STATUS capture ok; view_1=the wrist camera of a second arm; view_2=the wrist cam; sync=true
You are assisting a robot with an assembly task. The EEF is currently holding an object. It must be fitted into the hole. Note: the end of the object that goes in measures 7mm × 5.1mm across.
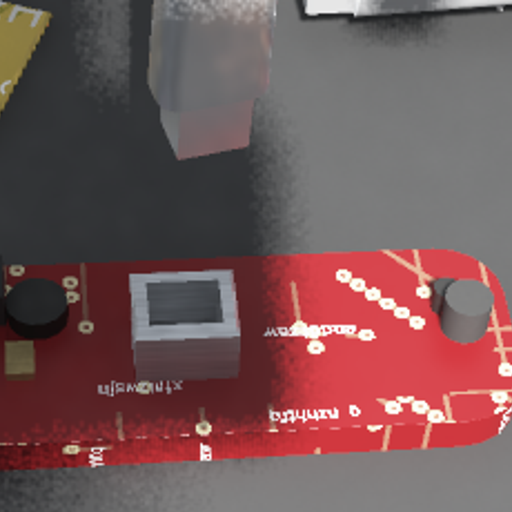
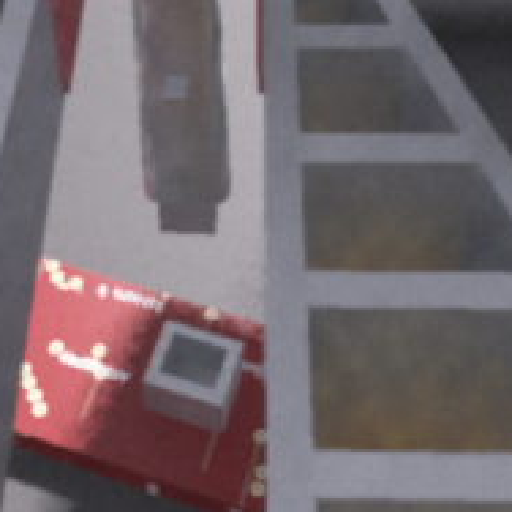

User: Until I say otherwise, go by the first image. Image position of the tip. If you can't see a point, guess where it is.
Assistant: (204, 134)
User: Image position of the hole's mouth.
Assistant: (184, 302)
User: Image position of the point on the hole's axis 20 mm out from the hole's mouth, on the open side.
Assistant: (186, 165)
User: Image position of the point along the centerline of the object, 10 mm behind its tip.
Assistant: (211, 50)
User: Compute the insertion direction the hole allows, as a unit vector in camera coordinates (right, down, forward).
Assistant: [-0.05, 0.53, 0.84]
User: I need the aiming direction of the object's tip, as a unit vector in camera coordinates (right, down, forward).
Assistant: [-0.09, 0.51, 0.86]
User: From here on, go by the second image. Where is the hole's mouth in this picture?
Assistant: (193, 360)
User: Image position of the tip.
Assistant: (189, 217)
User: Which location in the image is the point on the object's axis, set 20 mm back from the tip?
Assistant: (182, 106)
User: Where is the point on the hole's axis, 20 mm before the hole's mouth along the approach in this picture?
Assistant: (191, 274)
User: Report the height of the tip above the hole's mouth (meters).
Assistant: 0.0269
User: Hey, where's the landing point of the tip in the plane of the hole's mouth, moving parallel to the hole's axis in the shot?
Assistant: (192, 336)
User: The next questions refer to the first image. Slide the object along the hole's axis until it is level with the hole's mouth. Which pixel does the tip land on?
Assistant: (198, 325)
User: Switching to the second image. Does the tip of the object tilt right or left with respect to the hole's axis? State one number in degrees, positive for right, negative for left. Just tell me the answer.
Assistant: 2
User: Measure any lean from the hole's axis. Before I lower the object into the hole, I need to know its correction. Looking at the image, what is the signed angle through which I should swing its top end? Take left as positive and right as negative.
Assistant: -2°
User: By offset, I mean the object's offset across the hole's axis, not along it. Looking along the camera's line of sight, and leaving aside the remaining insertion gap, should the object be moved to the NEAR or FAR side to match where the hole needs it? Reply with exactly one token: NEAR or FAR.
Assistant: NEAR
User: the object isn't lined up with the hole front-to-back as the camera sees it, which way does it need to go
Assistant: forward, toward the camera
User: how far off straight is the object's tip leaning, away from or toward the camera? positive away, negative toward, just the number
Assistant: -2°
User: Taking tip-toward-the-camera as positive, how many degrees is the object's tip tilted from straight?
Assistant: 2 degrees
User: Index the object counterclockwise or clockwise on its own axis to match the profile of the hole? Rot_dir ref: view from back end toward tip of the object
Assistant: Clockwise
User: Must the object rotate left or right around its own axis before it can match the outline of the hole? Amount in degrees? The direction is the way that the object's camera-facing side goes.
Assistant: 14° left
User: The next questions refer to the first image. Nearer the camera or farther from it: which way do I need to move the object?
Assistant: Farther from it.
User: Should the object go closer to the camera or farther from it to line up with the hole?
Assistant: Farther
